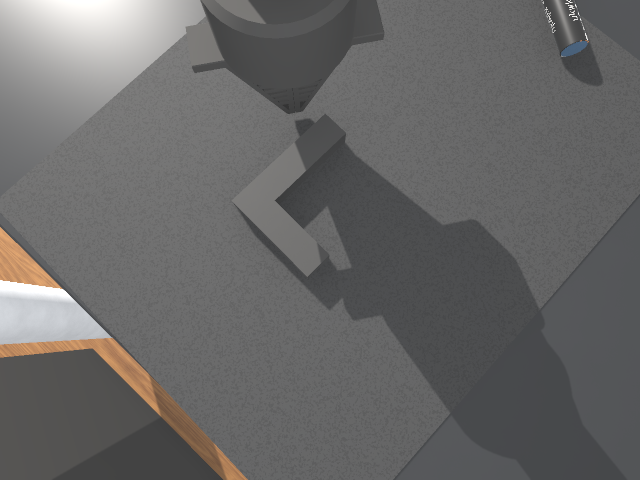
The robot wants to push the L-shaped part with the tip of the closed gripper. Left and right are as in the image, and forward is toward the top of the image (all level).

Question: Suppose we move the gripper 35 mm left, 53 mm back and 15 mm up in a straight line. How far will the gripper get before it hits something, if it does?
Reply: All the way
